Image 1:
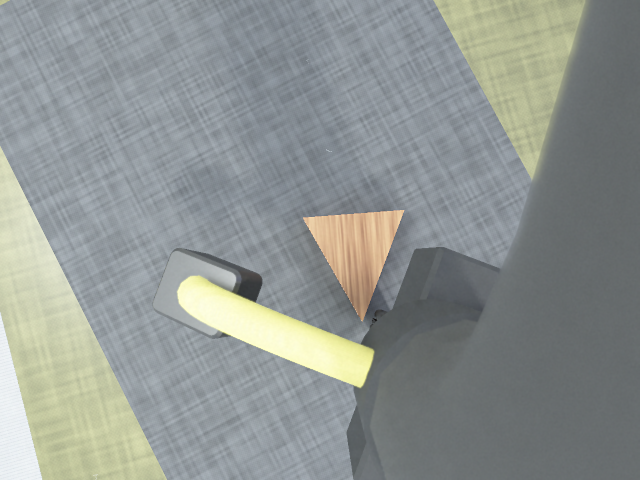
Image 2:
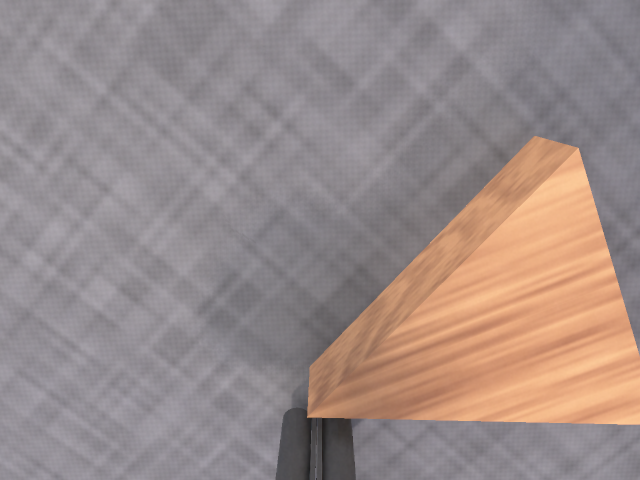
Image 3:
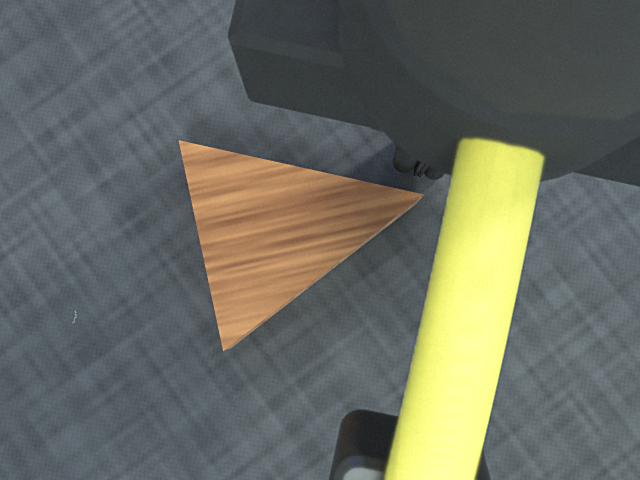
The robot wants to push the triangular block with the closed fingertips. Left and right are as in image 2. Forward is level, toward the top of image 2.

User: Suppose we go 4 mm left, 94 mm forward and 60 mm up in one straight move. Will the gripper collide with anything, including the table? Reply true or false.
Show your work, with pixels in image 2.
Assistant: Path of the gripper's tip: [316, 430] to [273, 103]
Height above the table: 7 mm to 67 mm
After 12 mm, a finger hits the triangular block at [308, 392].
Answer: true
